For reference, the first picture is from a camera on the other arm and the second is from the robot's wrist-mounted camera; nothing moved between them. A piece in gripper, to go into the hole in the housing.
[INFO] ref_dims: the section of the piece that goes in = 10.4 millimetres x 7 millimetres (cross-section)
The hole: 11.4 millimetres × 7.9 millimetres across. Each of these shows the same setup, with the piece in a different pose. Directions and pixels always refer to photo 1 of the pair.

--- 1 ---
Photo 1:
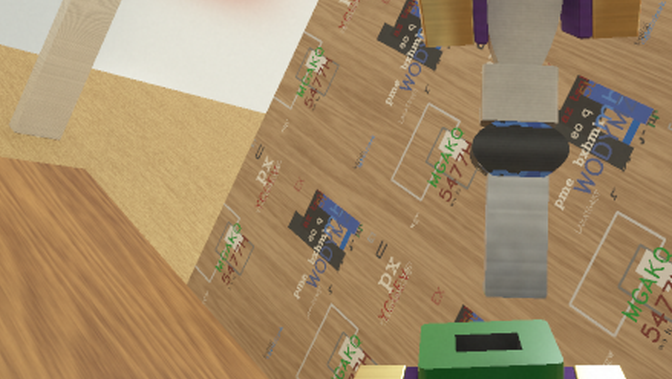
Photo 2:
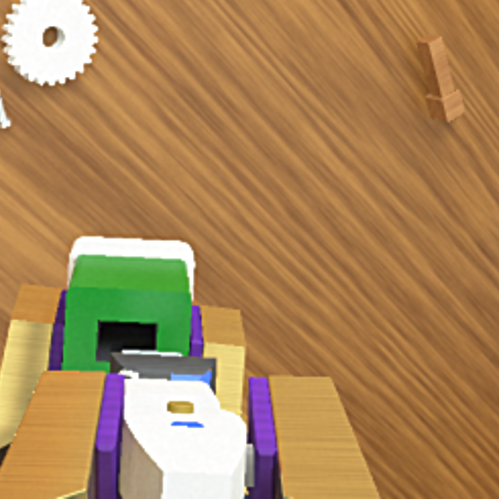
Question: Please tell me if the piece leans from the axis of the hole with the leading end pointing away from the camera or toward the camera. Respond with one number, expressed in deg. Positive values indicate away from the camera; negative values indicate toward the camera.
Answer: -14
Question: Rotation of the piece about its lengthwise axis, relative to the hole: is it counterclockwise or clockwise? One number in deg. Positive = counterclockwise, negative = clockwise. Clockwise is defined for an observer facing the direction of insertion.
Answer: -1
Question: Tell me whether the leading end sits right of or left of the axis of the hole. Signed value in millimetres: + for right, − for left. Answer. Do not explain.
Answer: 4.6
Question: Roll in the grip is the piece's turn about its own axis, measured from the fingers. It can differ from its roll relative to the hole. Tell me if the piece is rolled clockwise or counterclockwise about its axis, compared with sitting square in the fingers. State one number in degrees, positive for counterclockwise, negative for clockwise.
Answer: -3
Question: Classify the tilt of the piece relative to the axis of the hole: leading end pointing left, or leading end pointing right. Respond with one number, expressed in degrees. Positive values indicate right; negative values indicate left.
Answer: -2
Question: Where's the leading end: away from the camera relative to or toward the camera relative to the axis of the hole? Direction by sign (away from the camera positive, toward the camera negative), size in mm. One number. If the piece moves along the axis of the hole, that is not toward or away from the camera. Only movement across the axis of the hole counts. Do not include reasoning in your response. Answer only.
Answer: -1.3
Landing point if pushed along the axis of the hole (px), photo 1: [514, 344]
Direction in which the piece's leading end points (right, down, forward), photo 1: [-0.03, 0.99, -0.16]
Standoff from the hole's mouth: 8.6 mm

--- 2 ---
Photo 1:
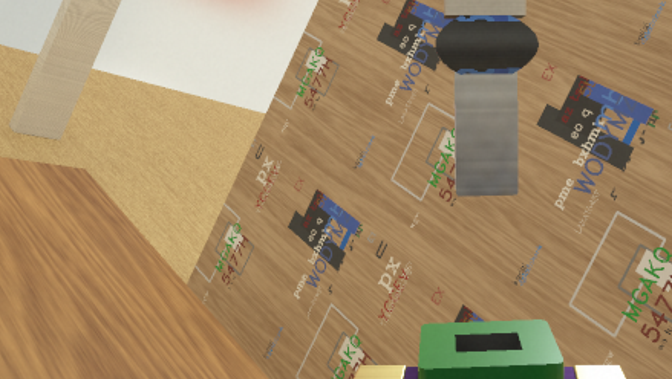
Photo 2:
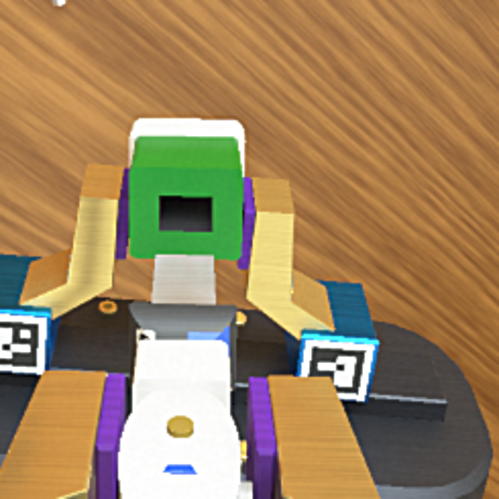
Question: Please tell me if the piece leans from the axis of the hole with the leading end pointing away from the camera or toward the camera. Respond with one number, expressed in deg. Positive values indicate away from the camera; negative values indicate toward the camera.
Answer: 0
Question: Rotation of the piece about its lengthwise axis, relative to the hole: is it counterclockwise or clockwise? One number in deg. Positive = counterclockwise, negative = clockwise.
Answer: 0
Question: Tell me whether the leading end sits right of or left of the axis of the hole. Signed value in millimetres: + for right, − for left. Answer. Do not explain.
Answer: 0.0
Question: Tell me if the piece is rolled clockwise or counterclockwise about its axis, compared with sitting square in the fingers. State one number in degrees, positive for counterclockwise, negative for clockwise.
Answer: 0
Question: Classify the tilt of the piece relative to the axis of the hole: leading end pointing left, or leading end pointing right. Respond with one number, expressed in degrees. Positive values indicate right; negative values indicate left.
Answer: 0
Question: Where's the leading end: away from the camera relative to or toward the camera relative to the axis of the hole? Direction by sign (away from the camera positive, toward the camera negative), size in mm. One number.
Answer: 0.0
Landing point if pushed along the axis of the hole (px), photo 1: [487, 342]
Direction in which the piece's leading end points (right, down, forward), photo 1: [0.01, 1.00, 0.08]
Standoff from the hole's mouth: 26.6 mm

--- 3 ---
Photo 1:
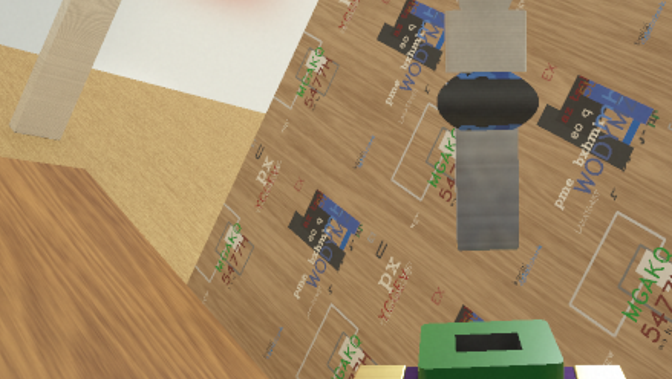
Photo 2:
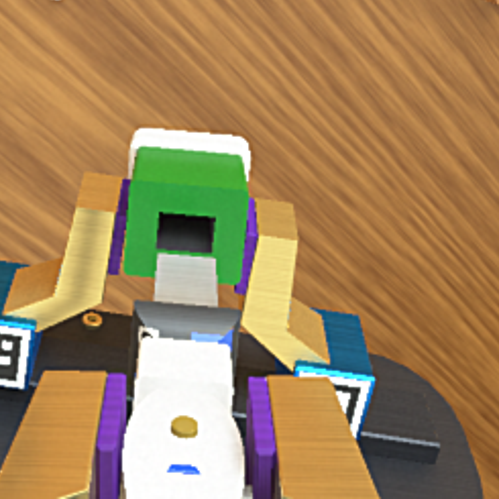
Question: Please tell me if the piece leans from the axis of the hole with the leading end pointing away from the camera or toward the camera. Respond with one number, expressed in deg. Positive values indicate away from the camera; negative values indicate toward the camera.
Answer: 0
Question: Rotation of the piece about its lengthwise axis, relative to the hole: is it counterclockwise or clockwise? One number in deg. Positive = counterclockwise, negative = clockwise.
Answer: 0
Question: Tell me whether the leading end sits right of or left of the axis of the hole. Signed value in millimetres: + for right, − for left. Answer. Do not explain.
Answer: 0.0
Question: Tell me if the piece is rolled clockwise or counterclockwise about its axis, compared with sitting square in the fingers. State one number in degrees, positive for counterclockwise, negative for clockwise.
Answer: -4
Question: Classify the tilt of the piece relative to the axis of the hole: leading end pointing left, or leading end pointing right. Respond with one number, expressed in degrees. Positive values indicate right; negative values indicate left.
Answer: 0
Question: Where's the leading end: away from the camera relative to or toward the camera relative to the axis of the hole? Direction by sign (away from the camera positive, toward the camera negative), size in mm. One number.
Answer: 0.0
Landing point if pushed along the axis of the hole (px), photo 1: [488, 342]
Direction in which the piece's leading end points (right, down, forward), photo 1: [0.01, 1.00, 0.07]
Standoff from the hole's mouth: 17.3 mm

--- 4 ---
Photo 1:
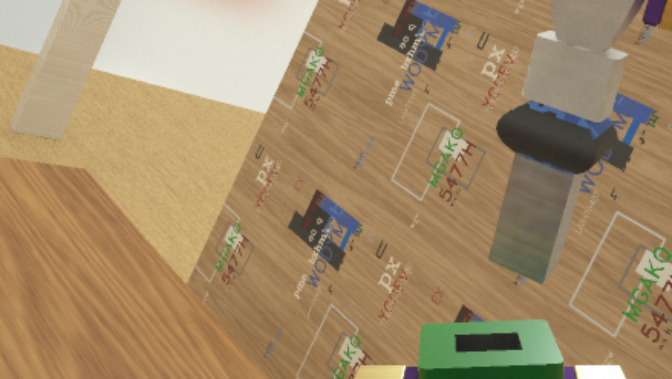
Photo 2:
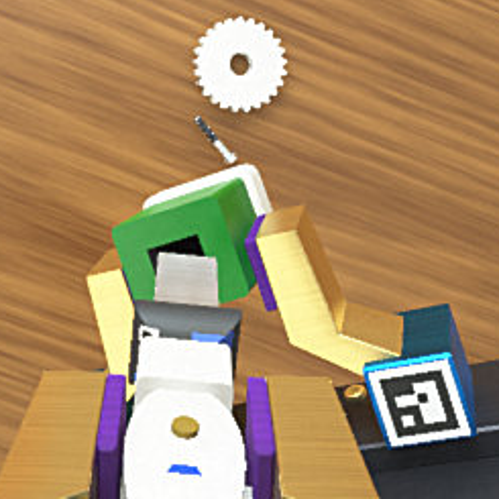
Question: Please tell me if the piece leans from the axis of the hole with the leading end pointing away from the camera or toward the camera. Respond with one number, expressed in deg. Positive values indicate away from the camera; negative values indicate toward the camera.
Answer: 15
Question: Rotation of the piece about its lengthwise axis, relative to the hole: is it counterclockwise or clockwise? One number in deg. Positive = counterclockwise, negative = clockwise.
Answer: -28
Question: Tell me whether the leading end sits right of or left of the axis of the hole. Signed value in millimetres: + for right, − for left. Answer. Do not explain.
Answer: 6.2
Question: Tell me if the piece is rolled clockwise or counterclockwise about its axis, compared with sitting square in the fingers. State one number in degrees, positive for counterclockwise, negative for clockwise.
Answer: -5
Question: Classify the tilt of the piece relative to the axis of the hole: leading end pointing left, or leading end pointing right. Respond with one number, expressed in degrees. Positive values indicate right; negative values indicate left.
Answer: -13
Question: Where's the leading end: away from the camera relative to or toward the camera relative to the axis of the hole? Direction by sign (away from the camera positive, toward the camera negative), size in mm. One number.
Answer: 0.4
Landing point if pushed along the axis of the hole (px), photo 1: [522, 341]
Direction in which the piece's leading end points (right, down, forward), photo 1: [-0.22, 0.92, 0.32]
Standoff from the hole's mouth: 13.7 mm

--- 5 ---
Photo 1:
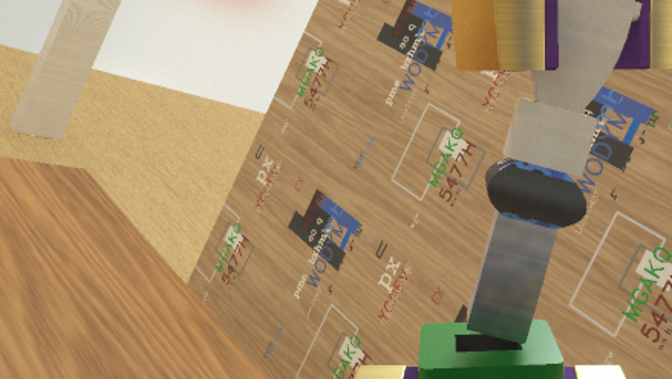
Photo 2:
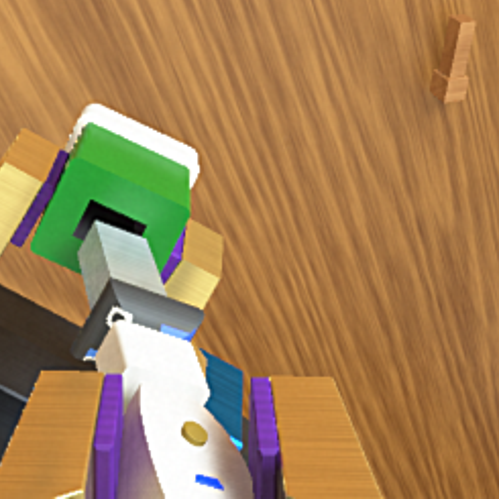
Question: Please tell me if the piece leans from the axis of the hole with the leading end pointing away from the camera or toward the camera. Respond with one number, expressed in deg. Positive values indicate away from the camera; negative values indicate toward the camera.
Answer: -1
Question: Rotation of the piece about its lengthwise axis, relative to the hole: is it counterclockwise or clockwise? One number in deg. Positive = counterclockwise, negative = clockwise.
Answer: -2
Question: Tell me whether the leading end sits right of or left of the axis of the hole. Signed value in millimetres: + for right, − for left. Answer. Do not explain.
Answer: 1.2
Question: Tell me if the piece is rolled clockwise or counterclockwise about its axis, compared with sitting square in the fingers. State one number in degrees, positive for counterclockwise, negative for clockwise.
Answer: -28
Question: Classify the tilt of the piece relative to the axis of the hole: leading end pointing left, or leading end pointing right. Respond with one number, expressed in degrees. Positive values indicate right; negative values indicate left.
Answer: -16
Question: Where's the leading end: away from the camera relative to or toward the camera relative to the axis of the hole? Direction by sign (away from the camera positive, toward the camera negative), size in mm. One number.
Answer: -1.1
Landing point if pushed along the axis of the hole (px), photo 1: [494, 344]
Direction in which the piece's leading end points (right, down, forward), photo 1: [-0.26, 0.96, 0.06]
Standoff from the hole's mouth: 2.6 mm

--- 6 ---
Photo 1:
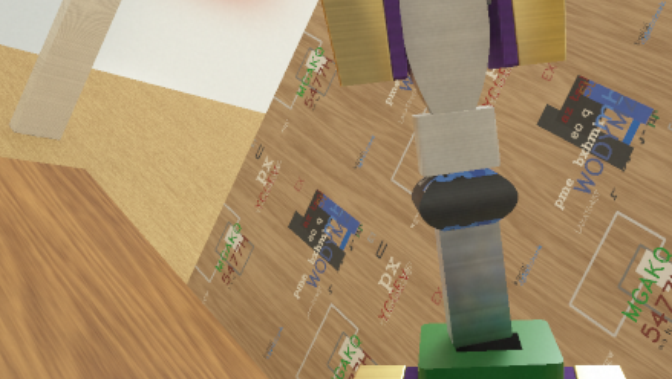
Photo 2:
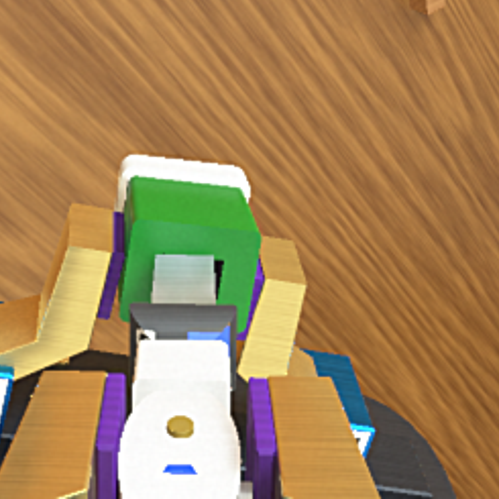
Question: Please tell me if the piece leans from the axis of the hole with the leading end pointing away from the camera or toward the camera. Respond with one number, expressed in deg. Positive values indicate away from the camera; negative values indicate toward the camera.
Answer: 0
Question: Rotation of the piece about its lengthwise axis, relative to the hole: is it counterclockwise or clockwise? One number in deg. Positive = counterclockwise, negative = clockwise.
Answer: 8
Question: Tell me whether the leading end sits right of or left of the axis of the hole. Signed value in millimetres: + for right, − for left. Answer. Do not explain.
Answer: -1.4
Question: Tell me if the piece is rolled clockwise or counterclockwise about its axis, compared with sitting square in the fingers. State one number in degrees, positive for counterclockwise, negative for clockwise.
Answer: 0
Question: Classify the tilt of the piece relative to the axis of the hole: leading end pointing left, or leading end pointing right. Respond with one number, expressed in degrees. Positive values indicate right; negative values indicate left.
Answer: 6
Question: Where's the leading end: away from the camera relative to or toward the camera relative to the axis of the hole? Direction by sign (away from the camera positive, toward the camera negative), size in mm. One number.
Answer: 1.1
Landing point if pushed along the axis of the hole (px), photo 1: [479, 339]
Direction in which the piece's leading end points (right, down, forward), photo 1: [0.12, 0.99, 0.08]
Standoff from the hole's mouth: 0.7 mm
